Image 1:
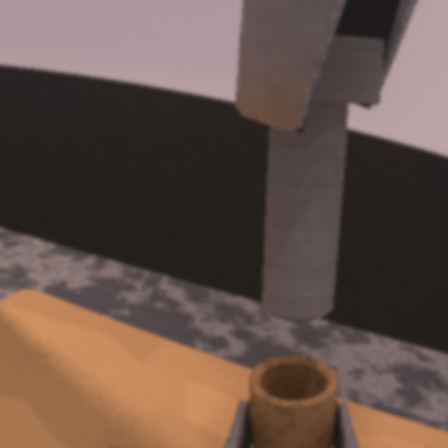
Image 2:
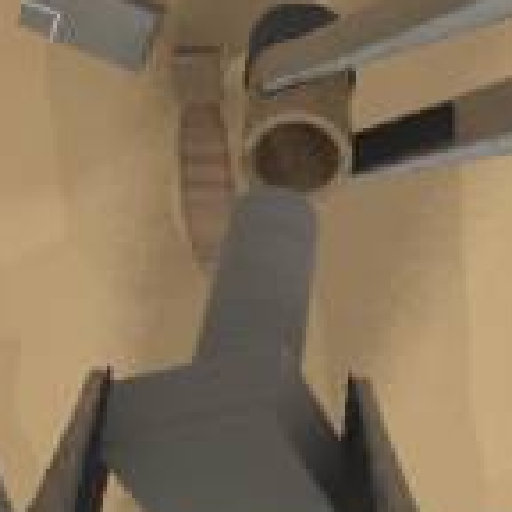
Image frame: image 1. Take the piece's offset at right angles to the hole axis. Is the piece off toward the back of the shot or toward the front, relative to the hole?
Toward the back
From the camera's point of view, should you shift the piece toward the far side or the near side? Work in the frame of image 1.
The near side
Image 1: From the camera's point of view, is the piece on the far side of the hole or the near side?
The far side
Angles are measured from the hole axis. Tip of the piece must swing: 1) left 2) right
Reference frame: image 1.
2
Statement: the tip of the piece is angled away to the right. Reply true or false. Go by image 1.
false
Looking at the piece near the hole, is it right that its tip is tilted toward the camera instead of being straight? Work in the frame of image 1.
Yes
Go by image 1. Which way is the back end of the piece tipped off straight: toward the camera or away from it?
The back end is tipped away from the camera.
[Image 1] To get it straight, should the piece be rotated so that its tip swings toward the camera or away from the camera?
Away from the camera
